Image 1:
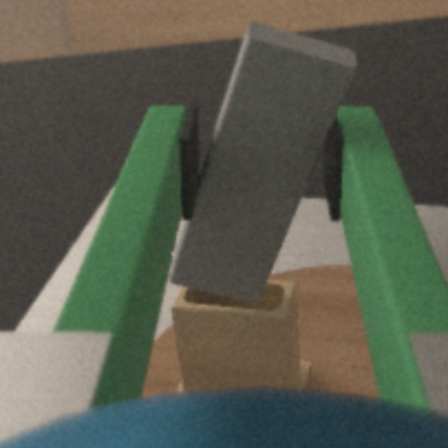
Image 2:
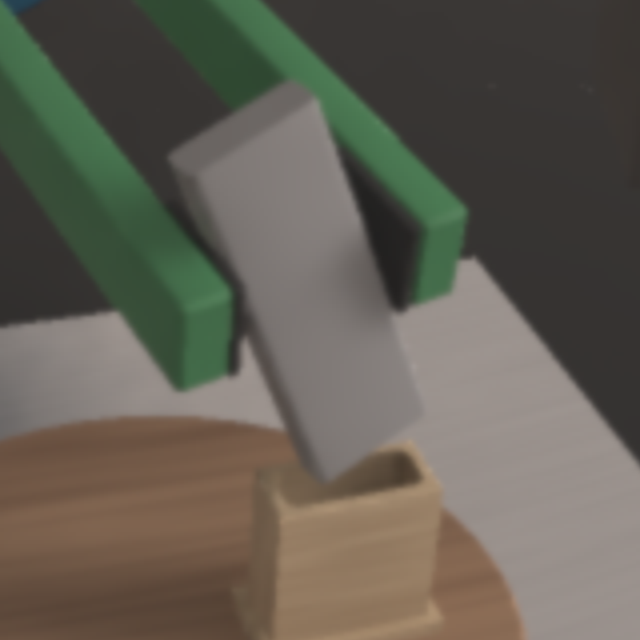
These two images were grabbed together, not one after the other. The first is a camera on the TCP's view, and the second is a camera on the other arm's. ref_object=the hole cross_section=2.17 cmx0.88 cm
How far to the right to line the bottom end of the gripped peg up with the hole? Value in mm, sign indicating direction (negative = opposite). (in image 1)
3.8

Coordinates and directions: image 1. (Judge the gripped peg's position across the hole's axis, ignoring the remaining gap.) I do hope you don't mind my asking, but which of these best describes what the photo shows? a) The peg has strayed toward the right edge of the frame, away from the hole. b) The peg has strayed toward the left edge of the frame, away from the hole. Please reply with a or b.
b

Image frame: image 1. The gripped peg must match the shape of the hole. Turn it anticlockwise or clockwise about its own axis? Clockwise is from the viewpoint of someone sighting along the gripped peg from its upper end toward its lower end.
Clockwise

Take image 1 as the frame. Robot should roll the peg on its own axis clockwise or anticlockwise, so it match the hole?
clockwise

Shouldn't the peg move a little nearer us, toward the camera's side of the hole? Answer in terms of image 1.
No

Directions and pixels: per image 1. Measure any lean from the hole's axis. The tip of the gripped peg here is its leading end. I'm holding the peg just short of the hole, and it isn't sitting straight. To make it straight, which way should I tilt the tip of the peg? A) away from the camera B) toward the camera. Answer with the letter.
B

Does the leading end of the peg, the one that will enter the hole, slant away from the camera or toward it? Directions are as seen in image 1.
away

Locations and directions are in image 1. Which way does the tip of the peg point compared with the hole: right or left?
Left

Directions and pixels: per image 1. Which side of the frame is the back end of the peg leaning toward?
Right
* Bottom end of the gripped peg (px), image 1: (215, 282)
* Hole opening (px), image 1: (234, 293)
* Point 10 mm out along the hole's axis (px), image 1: (230, 256)
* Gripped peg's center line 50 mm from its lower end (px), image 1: (288, 84)
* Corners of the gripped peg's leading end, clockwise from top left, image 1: (171, 260), (259, 281), (259, 303), (167, 283)
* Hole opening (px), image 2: (348, 477)
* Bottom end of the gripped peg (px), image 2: (364, 436)
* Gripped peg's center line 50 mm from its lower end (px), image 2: (261, 177)
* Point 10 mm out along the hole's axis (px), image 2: (353, 424)
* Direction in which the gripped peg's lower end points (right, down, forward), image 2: [0.31, 0.81, 0.50]
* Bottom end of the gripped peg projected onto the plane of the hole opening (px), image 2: (361, 463)
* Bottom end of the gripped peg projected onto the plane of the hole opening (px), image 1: (217, 300)

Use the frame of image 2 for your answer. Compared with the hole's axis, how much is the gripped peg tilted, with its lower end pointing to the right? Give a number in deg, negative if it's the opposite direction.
19
